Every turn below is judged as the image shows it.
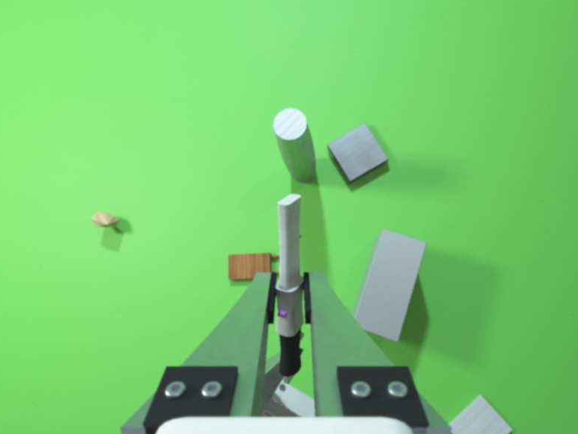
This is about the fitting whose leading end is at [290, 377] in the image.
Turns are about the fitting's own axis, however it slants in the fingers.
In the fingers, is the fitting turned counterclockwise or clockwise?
clockwise
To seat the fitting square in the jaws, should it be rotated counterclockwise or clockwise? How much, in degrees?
26 degrees counterclockwise
